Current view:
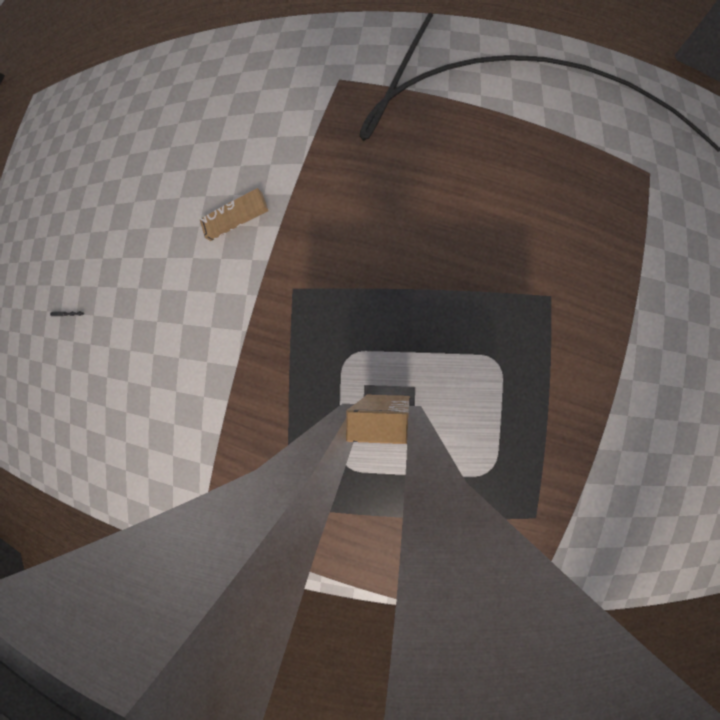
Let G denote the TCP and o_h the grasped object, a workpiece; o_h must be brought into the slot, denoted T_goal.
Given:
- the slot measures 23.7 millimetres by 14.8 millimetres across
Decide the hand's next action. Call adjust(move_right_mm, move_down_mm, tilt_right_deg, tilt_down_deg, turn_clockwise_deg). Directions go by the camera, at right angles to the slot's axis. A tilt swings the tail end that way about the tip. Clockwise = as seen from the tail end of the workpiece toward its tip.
adjust(0.1, -0.9, 0, 0, 1)
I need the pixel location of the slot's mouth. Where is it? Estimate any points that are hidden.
(389, 401)
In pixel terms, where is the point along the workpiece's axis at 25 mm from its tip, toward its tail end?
(383, 413)
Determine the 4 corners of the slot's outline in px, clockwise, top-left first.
(364, 384), (415, 386), (414, 419), (363, 416)
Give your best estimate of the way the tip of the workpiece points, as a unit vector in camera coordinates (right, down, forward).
[0.12, -0.01, 0.99]
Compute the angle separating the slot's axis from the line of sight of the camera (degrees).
7
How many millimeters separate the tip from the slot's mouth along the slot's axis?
Unclear when looking along the axis: probably 3 to 21 mm. A look from the side would help.
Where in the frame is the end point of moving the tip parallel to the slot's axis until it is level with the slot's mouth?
(388, 403)
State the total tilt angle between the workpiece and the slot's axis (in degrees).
0
